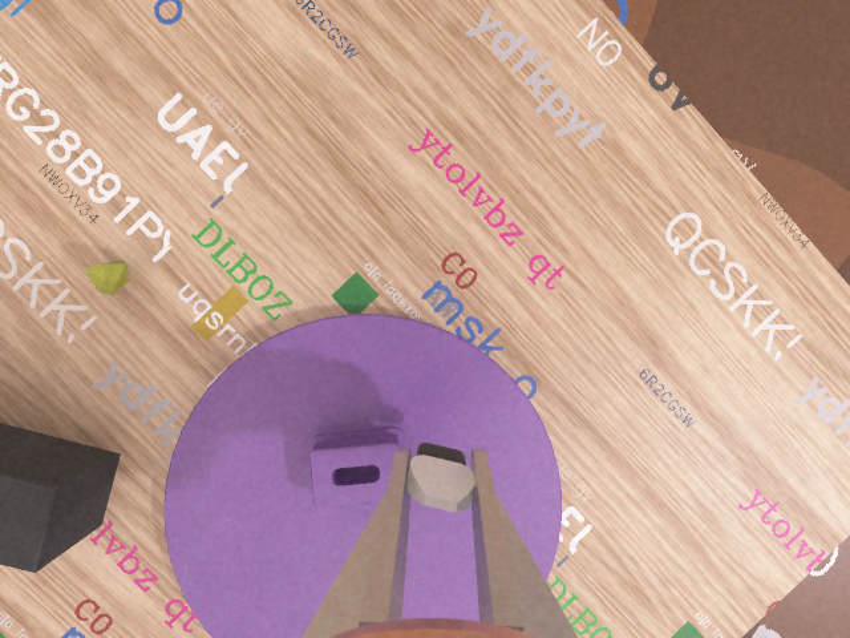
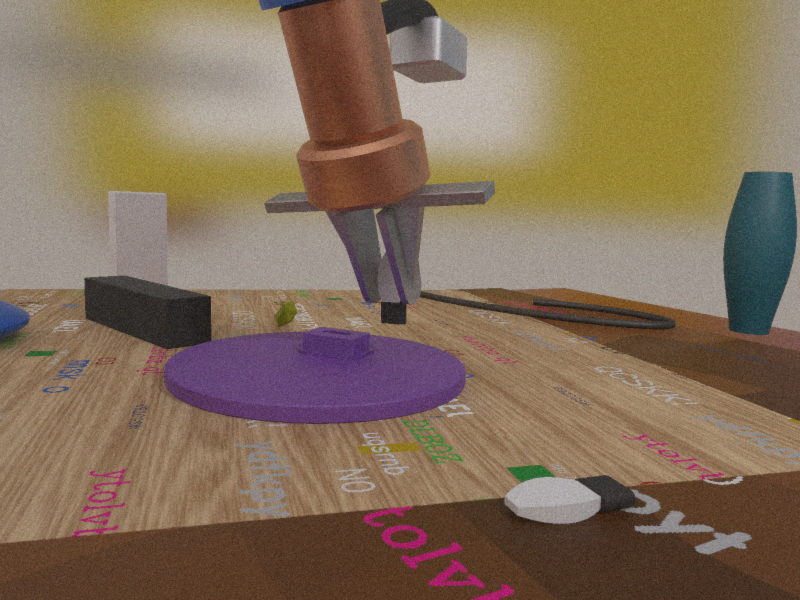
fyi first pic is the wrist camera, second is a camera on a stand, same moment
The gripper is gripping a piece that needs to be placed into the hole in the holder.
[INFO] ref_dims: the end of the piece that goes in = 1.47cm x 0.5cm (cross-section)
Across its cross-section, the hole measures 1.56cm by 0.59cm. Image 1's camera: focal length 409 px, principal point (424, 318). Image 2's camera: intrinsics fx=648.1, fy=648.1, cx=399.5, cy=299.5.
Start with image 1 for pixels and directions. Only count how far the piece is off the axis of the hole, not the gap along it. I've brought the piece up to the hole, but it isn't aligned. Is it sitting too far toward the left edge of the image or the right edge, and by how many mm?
The right edge, 26 mm

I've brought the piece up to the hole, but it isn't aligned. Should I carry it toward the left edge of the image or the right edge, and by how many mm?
The left edge, 26 mm

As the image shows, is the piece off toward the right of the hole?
Yes

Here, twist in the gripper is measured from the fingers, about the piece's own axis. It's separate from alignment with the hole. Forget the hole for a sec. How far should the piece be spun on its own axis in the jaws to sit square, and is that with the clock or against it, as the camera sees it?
12 degrees against the clock

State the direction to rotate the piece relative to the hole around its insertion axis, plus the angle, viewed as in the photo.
counterclockwise, 17°

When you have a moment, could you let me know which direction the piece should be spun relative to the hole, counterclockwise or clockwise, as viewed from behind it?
Counterclockwise

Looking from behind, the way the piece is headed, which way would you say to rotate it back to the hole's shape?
Counterclockwise.

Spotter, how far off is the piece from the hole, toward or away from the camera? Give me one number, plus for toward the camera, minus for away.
+11 mm

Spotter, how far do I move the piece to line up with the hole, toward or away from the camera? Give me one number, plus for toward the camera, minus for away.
-11 mm

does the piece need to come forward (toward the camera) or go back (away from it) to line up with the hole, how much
back, 11 mm

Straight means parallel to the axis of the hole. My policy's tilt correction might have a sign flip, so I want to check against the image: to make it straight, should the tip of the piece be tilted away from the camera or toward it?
The tip should be tilted toward the camera.

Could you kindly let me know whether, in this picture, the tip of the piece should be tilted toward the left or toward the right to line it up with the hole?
The tip should be tilted toward the left.

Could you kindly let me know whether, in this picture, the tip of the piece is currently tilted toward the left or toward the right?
The tip is tilted toward the right.

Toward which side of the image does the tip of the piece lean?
Right
